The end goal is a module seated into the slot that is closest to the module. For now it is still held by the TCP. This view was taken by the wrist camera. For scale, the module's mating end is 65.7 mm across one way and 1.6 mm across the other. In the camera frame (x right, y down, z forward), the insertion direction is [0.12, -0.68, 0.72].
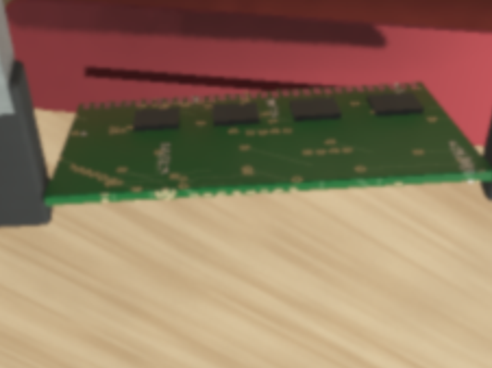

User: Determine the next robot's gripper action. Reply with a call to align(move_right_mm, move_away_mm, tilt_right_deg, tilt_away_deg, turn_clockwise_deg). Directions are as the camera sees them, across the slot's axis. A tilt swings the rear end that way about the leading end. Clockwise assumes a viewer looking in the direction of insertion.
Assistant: align(-1.3, 2.5, -5, 10, 6)
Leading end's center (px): (248, 96)
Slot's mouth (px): (243, 83)
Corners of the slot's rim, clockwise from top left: (86, 66), (407, 90), (404, 102), (86, 77)
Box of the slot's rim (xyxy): [86, 66, 407, 102]
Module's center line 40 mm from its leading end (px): (262, 171)
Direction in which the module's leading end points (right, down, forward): [0.02, -0.56, 0.83]
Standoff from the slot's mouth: 10.9 mm
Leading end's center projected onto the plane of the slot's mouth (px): (251, 72)
